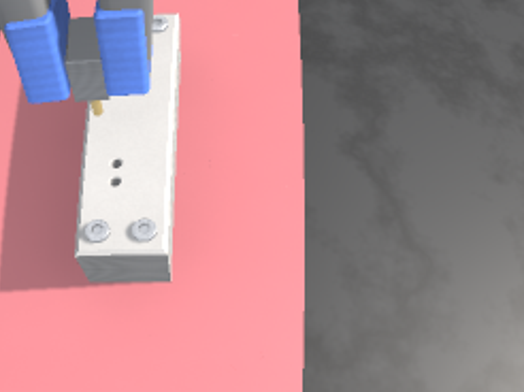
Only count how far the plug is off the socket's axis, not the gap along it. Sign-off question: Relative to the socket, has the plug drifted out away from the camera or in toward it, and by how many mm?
Out away from the camera, 4.4 mm
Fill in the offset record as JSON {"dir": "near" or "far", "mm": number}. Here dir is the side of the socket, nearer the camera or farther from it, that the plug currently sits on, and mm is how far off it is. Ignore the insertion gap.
{"dir": "far", "mm": 4.4}
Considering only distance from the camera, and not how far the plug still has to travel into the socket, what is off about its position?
It is too far from the camera
